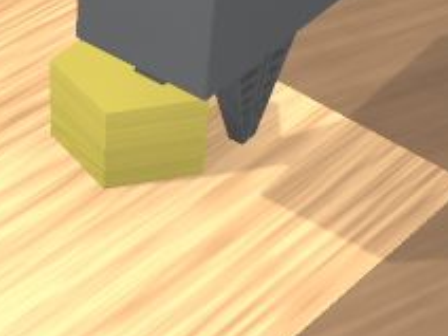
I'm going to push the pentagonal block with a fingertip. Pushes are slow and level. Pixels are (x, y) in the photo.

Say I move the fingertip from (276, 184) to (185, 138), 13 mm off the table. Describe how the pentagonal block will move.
It slides along with almost no turn.
